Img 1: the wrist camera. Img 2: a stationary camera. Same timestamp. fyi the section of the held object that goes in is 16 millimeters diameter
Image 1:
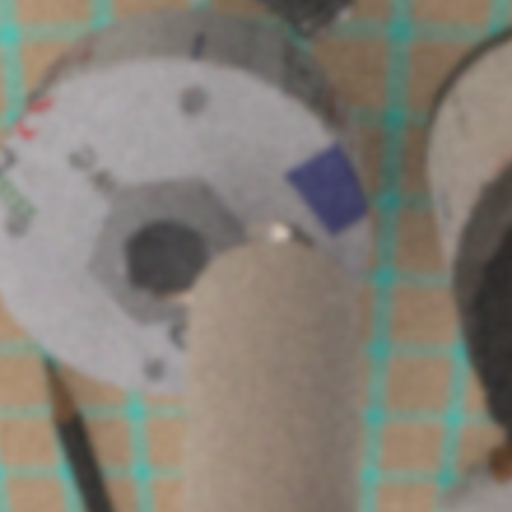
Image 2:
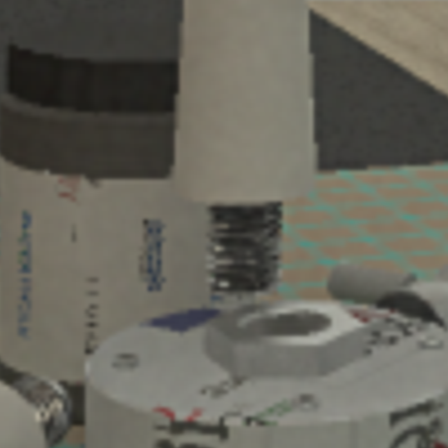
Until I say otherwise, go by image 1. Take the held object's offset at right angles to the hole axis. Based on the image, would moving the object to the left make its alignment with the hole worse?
No
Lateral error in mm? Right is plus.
20.3 mm
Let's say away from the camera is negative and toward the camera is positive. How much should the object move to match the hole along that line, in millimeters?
-5.2 mm
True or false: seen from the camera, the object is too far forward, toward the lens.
True
